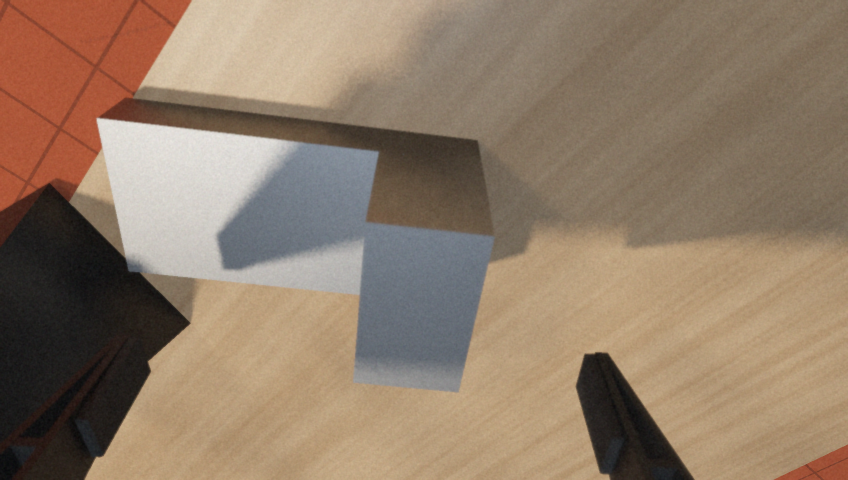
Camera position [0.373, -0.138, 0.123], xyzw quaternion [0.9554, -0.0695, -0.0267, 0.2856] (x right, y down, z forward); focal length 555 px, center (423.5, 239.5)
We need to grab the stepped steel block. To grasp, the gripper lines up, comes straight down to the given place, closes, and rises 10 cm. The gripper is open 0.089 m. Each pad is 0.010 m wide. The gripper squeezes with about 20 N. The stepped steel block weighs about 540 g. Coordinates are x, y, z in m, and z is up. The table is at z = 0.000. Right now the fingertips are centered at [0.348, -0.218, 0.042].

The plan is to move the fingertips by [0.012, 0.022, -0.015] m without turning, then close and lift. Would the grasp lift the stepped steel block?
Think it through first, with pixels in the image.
Open fingertips: [188, 215] and [621, 232]
Their height above the table: 0.026 m
Way in: clear.
The fingers overlap it by 0.016 m from their tips.
Width at the pads: 0.023 m
Once gripped, the pads press on it head-on.
Weight: about 540 g
Center of mass: [341, 229], 0.022 m horizontally from the middle of where it's gripped
The pads can hold that.
Answer: Yes
